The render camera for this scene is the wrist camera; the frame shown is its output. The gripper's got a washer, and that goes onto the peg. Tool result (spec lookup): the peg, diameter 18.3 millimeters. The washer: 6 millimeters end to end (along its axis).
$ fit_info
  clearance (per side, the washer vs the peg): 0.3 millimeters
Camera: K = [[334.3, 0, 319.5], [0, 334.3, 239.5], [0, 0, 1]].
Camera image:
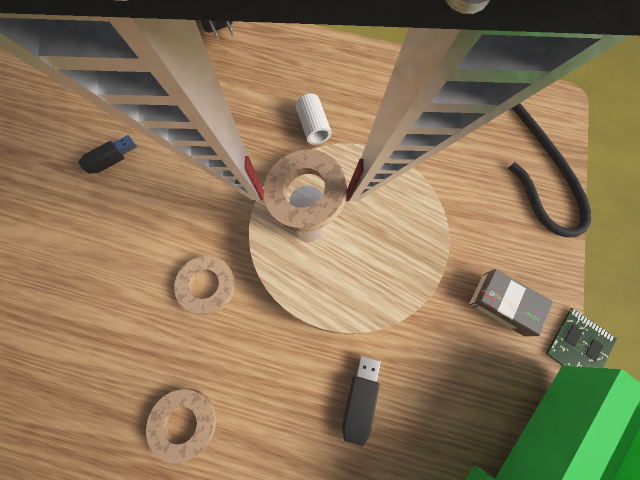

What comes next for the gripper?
Tilt the washer's rear end 12 degrees to the right and 2 degrees further from the camera, pivoting on its lower end. Shift the washer 5.6 mm further from the camera. Then slide it straight on.
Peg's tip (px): (307, 201)
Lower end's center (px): (306, 192)
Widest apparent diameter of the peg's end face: 35 px
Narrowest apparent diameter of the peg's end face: 32 px
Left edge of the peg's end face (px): (289, 201)
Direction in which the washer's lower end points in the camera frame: [0.18, 0.26, 0.95]
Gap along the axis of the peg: 21.3 mm
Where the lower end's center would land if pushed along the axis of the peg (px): (307, 211)
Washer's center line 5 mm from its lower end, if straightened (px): (306, 187)
